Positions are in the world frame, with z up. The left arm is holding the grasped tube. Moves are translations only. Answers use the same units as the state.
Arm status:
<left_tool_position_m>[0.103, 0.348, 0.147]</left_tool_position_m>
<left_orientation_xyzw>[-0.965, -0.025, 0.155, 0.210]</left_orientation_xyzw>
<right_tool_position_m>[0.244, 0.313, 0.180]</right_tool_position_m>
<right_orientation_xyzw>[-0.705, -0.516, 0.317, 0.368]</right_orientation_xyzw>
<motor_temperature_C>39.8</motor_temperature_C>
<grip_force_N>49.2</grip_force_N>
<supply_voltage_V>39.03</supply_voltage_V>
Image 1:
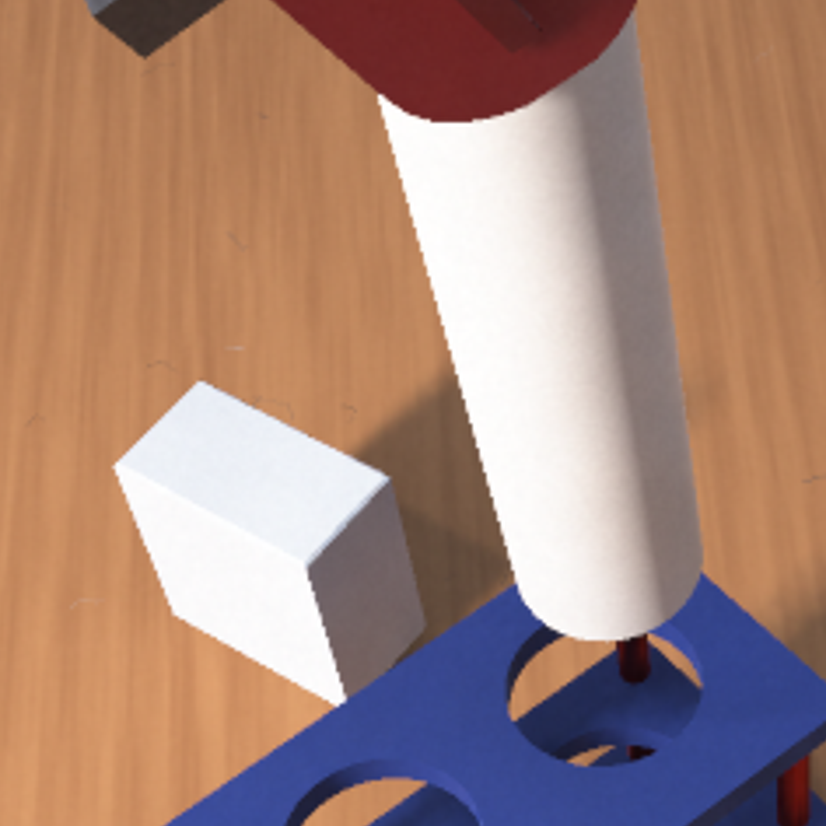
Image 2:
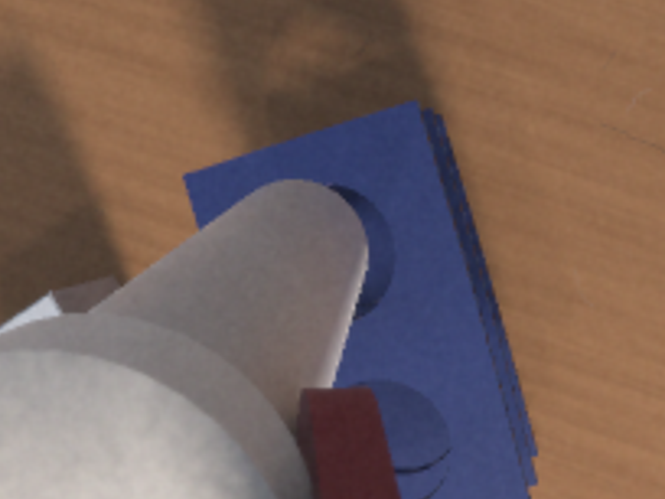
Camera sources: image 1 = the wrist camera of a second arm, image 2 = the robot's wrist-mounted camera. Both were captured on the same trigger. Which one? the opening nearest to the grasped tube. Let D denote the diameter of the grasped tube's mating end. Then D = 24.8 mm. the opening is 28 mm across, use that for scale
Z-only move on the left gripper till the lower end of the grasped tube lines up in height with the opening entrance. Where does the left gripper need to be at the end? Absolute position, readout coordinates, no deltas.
[0.103, 0.348, 0.122]
